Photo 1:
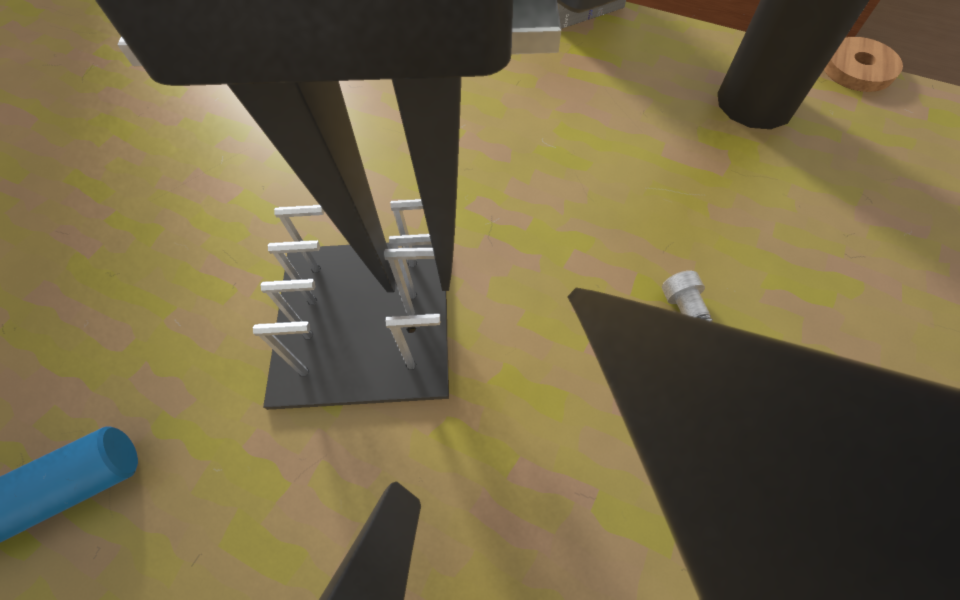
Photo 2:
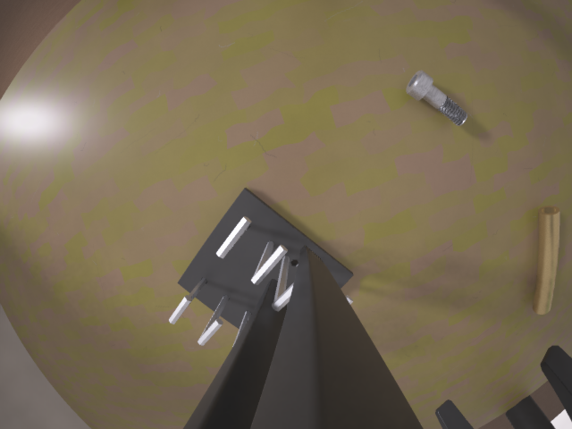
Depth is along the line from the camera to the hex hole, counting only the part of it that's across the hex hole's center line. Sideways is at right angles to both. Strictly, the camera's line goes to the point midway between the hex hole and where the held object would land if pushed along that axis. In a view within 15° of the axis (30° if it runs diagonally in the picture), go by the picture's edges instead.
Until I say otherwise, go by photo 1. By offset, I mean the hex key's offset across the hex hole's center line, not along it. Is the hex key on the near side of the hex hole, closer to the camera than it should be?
No
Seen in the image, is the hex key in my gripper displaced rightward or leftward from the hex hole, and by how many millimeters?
Rightward, 2.2 mm
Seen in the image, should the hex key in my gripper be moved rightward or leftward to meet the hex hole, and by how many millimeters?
Leftward, 2.2 mm
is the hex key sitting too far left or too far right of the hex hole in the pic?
too far right
